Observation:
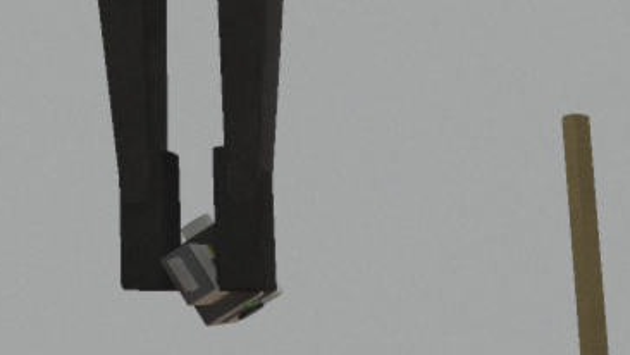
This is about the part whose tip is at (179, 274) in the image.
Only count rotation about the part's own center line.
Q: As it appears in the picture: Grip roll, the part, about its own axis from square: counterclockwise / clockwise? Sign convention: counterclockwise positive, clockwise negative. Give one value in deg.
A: 32
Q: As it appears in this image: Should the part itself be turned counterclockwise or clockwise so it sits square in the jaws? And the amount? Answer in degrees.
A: clockwise, 32°
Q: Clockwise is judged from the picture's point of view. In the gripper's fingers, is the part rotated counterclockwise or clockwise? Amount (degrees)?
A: counterclockwise, 32°
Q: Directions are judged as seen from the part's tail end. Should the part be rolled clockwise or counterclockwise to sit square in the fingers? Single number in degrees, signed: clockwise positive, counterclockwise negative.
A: -32
